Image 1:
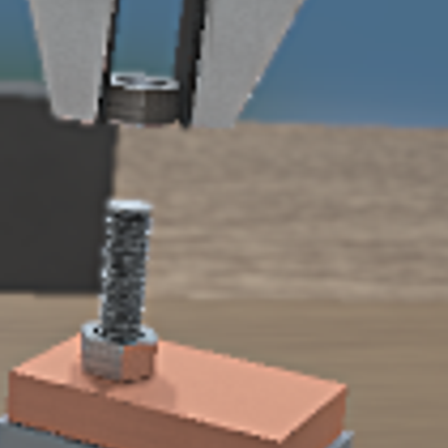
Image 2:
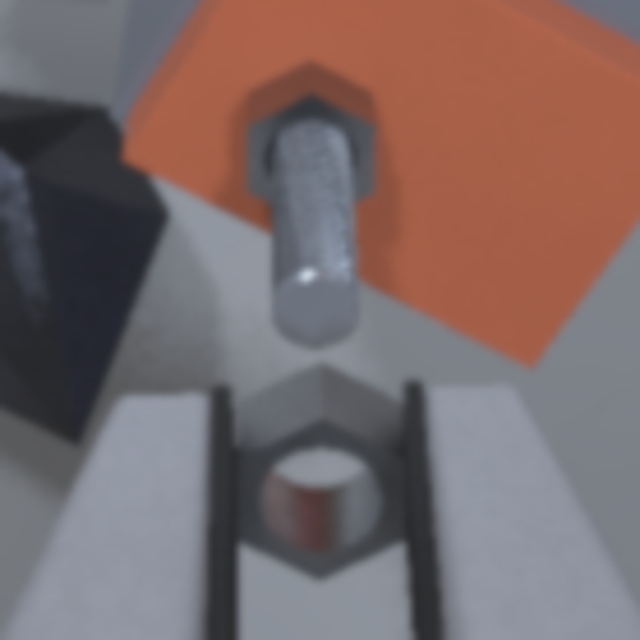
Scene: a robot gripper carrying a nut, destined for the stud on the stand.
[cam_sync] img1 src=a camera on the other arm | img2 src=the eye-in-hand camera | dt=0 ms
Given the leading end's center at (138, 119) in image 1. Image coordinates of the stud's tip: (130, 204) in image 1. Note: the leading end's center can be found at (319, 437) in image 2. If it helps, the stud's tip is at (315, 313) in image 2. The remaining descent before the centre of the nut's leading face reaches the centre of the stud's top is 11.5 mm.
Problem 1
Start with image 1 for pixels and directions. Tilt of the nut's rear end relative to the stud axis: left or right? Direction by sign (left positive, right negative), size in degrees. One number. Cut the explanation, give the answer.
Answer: 0
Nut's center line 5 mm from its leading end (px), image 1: (141, 82)
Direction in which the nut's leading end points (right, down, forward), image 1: [-0.07, 0.99, 0.16]
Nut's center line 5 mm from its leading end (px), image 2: (320, 499)
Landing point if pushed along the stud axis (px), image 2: (315, 313)
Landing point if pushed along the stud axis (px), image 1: (130, 204)
